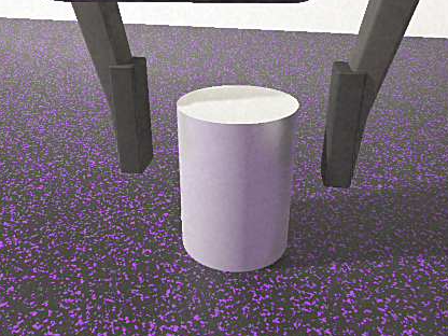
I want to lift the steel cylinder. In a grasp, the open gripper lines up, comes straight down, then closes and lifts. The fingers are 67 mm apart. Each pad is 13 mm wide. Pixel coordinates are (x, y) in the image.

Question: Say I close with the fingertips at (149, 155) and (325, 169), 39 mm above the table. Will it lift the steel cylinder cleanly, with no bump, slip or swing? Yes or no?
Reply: Yes
